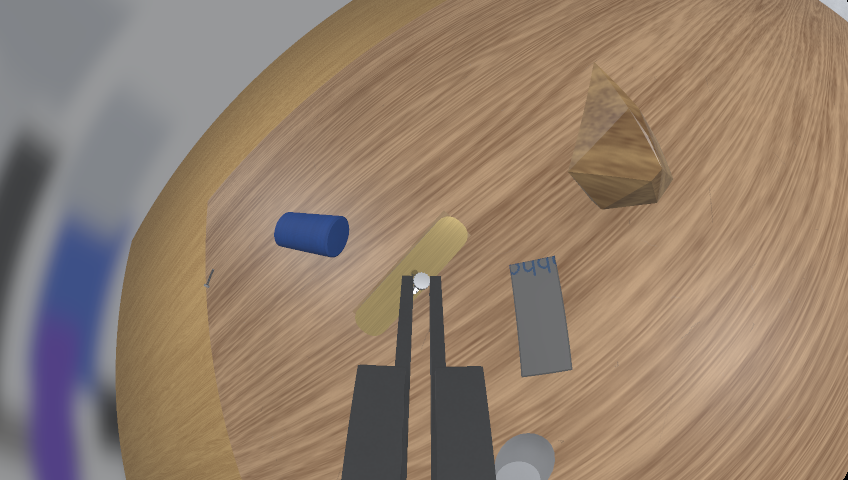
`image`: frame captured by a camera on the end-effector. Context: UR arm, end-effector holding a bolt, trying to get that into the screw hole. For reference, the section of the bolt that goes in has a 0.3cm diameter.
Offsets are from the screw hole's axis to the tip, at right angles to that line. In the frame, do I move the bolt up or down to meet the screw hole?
up
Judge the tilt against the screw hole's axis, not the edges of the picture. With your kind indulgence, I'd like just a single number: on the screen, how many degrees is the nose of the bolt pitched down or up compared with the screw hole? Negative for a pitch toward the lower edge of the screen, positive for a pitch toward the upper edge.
-20°
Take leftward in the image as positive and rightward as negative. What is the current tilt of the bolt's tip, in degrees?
8°
